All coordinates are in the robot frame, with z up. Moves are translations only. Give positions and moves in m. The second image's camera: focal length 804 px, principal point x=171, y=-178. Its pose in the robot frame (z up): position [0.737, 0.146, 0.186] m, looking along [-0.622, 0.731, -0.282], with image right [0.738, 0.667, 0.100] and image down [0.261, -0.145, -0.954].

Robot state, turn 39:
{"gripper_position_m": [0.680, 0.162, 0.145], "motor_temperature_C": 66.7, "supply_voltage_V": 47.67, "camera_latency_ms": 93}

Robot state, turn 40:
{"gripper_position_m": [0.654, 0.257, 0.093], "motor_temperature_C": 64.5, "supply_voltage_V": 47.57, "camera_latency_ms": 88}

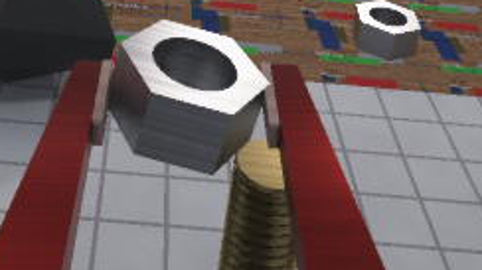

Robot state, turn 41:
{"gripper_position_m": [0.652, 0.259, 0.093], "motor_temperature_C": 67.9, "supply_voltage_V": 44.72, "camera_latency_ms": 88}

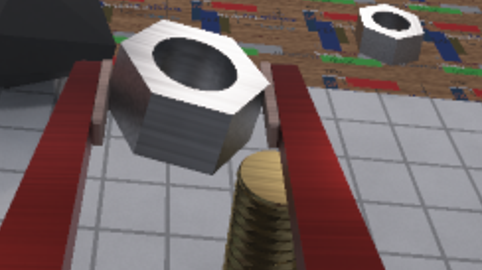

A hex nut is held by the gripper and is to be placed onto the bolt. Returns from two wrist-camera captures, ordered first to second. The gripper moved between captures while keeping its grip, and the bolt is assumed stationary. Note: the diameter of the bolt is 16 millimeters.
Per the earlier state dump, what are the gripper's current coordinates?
[0.652, 0.259, 0.093]
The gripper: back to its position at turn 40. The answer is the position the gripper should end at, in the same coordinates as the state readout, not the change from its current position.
[0.654, 0.257, 0.093]
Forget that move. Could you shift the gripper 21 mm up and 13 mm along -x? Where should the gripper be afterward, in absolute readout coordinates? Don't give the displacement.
[0.639, 0.259, 0.114]
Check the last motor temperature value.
67.9 C
